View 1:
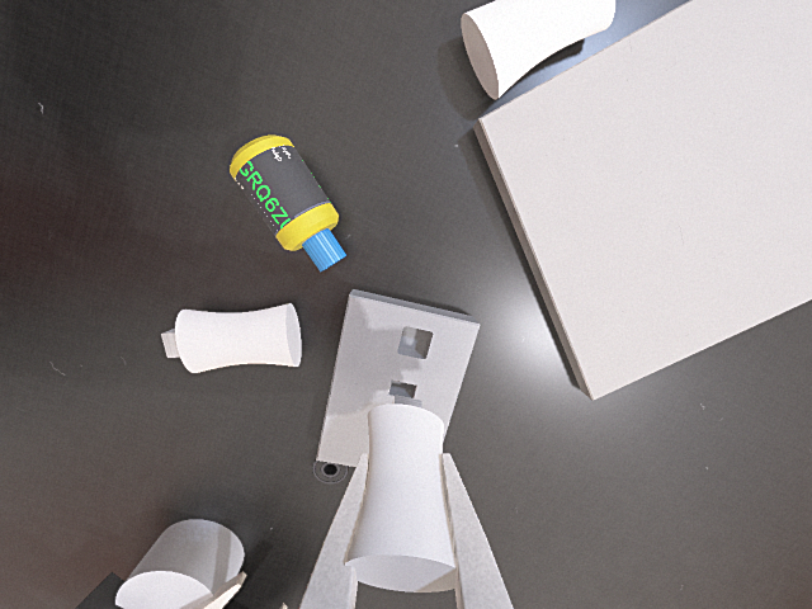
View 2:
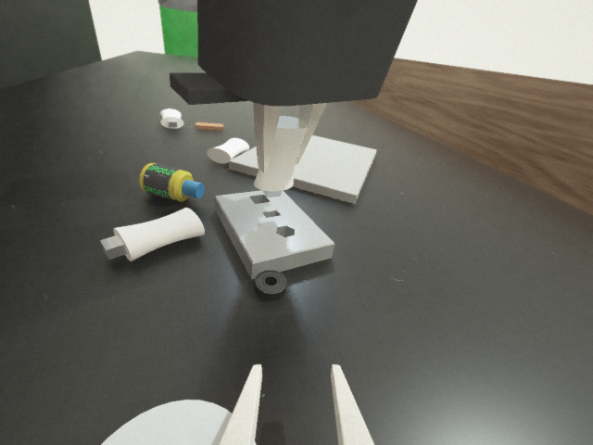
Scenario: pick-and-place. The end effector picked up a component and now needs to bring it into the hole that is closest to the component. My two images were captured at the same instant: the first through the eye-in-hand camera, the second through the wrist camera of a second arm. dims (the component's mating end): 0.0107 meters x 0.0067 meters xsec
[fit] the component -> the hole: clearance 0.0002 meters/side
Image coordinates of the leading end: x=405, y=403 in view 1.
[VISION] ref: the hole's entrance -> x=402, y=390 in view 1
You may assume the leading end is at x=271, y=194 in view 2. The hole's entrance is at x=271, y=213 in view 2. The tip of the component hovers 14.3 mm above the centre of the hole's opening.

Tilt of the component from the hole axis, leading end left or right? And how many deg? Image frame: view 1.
3° right
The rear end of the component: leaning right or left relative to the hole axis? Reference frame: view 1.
left
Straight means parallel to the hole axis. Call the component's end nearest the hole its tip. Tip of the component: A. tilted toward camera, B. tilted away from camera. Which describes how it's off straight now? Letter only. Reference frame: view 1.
A
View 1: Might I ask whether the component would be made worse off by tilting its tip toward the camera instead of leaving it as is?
Yes
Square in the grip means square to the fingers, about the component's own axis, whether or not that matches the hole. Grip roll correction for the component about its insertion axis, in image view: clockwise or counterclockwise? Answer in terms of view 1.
counterclockwise
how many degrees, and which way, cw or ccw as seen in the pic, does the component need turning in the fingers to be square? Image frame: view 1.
15° ccw
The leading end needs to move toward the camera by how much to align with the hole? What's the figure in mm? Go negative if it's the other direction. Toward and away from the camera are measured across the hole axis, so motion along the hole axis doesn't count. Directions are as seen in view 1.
-3
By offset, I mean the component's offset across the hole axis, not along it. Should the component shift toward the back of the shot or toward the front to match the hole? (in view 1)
Toward the back
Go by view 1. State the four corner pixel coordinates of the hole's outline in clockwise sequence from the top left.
x=392, y=380, x=416, y=385, x=412, y=399, x=388, y=395
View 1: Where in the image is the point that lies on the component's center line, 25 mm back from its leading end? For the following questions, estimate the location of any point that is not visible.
x=405, y=463
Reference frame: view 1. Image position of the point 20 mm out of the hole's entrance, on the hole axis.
x=404, y=418
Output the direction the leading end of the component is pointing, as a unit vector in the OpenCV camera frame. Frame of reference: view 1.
[0.00, -0.43, 0.90]
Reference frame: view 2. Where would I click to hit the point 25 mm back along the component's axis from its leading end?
x=278, y=163
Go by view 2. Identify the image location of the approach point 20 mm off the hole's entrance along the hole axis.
x=273, y=188
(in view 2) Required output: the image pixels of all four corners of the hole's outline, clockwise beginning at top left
x=262, y=212, x=276, y=210, x=280, y=215, x=266, y=217
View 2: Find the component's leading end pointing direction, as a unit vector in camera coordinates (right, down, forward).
[-0.23, 0.71, 0.66]
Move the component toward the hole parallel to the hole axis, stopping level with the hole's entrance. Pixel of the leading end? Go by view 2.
x=270, y=211
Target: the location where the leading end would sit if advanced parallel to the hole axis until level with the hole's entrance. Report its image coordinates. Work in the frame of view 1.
x=404, y=384
